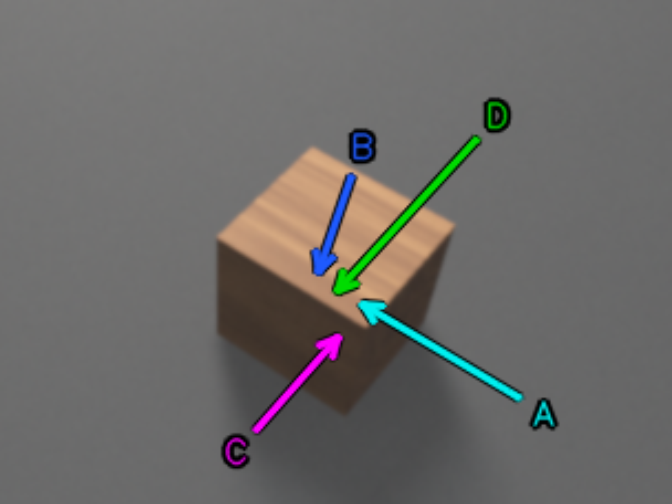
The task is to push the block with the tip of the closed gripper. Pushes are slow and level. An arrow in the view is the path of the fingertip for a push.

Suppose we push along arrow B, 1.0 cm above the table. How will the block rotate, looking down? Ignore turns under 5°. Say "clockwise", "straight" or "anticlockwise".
anticlockwise
